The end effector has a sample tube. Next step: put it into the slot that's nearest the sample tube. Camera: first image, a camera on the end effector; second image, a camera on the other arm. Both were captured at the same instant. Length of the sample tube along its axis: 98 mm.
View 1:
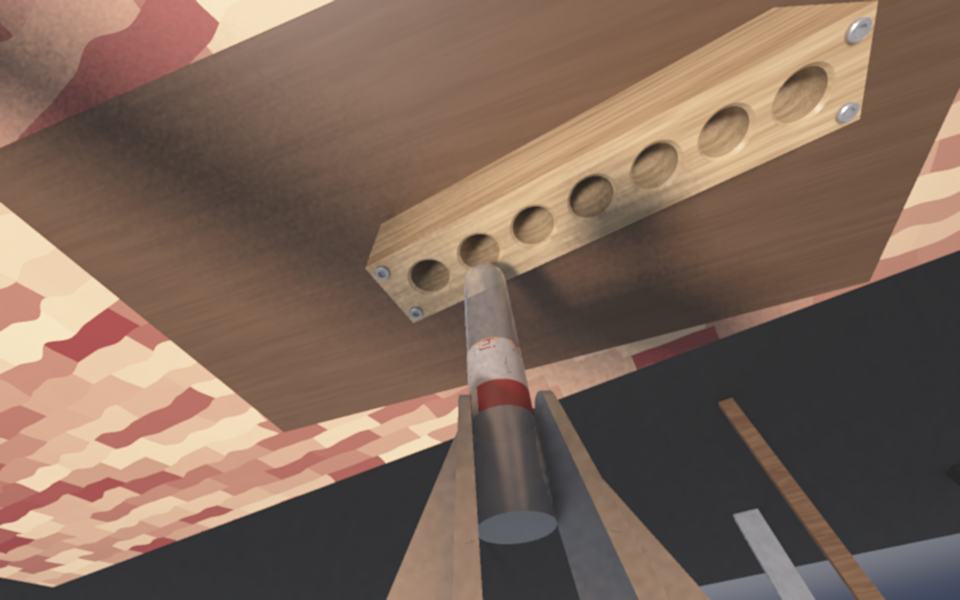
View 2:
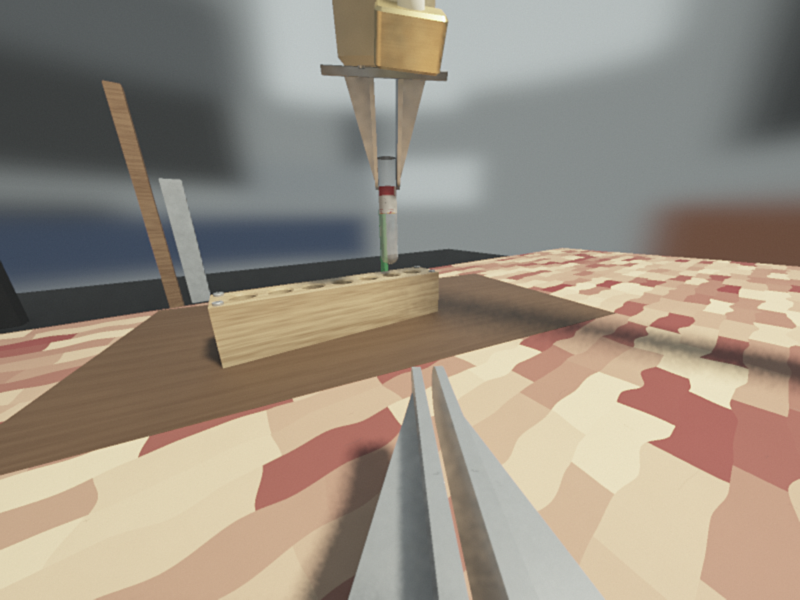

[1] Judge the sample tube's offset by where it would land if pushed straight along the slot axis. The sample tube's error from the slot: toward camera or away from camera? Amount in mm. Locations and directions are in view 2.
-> Away from camera, 3.2 mm.
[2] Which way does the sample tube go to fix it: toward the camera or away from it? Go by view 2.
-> Toward the camera, 3.2 mm.
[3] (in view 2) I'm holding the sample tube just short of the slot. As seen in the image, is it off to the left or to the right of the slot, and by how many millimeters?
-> To the left, 0.9 mm
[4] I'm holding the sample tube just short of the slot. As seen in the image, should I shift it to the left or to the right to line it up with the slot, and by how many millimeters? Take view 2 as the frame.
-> To the right, 0.9 mm
